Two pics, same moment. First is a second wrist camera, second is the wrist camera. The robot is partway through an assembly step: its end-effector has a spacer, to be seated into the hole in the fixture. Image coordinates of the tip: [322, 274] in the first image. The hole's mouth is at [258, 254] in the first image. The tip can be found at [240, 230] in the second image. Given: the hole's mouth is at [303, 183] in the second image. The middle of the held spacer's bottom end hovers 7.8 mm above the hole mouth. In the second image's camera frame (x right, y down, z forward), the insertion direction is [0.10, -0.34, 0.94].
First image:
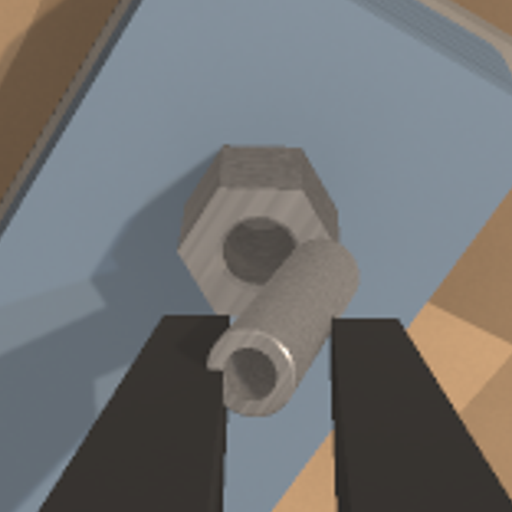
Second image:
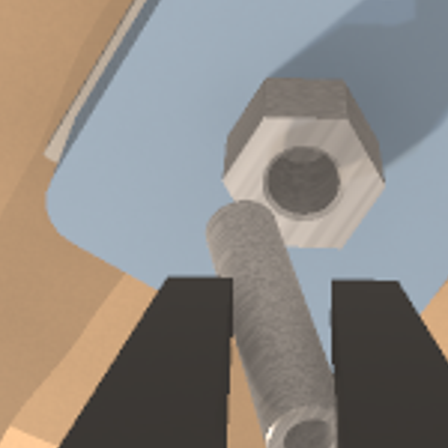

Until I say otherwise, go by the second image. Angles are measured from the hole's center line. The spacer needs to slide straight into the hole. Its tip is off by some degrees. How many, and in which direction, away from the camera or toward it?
10 degrees, toward the camera.

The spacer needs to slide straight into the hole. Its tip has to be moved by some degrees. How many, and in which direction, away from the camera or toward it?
10 degrees, away from the camera.

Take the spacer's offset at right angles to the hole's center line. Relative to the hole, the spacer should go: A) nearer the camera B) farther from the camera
A

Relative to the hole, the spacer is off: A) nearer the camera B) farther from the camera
B

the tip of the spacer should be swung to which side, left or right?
right

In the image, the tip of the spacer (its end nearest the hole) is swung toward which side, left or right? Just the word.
left

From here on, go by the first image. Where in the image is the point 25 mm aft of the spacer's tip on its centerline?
[262, 357]

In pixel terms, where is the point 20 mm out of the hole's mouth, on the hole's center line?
[255, 350]

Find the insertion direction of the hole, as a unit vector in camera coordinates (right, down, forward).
[0.10, -0.34, 0.94]

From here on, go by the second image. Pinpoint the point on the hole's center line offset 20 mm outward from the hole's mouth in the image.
[306, 274]

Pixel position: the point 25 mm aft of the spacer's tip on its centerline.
[297, 403]

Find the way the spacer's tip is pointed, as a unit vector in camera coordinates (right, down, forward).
[-0.13, -0.49, 0.86]

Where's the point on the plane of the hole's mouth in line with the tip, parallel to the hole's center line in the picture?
[243, 197]

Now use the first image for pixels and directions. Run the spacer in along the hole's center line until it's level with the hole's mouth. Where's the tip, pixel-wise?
[320, 240]

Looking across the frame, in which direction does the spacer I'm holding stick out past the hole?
To the right.
